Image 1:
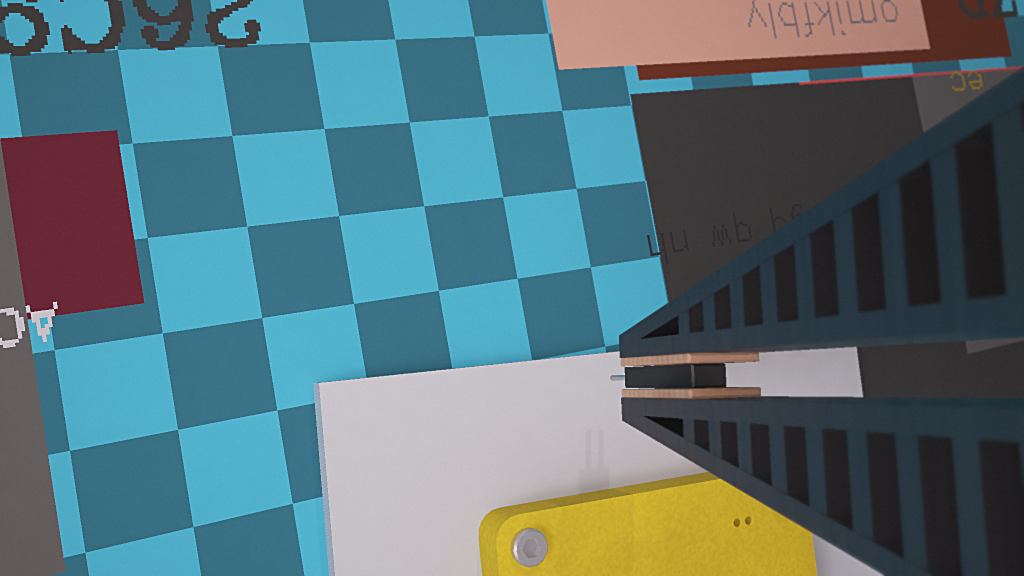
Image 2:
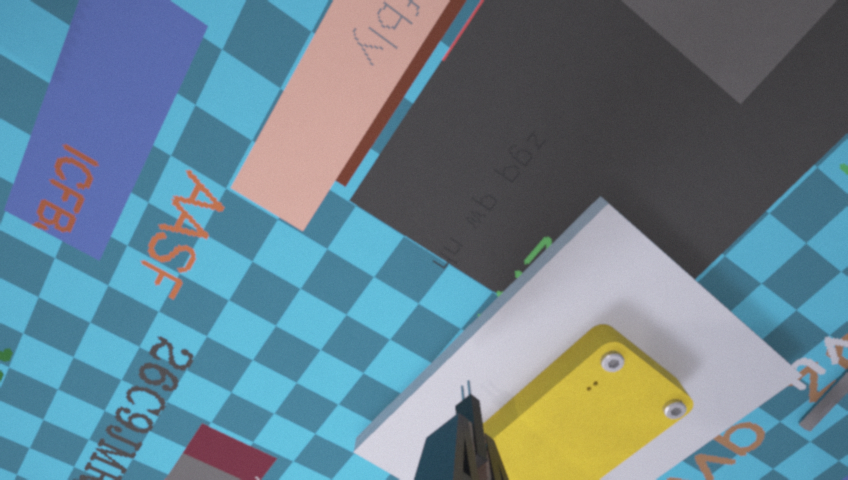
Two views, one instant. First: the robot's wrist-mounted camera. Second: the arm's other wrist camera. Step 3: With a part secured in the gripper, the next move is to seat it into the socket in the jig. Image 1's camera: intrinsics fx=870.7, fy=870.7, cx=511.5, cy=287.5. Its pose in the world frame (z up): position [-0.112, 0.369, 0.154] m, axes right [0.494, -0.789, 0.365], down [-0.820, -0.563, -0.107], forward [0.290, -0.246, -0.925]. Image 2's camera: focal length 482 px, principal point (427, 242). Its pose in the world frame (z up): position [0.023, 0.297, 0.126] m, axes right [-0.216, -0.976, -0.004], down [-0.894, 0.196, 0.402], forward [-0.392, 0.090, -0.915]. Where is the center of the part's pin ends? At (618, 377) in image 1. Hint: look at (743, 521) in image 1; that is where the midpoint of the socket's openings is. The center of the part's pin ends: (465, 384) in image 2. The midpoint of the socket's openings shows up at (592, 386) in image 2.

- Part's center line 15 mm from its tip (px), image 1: (663, 376)
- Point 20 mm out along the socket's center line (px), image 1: (817, 538)
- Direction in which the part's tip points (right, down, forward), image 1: [-0.37, 0.11, 0.92]
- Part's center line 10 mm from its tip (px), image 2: (467, 408)
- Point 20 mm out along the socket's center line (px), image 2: (617, 440)
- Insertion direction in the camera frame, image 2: [0.00, -0.40, 0.92]
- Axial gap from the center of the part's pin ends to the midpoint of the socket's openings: 0.1 mm
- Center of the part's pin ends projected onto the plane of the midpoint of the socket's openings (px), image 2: (465, 383)
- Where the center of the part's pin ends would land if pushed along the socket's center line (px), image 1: (618, 377)
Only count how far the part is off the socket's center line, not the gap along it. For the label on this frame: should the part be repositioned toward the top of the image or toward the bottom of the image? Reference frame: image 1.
Bottom
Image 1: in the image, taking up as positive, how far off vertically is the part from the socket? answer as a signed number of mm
+23.0 mm
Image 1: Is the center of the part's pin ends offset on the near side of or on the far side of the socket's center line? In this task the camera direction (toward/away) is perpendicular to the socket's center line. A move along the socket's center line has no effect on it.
Near side
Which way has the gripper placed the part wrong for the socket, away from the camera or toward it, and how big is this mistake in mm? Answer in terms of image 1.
Toward the camera, 28.9 mm.
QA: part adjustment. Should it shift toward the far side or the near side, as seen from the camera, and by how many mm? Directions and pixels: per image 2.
Far side, 11.7 mm
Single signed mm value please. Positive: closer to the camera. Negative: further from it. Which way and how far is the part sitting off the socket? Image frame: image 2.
11.7
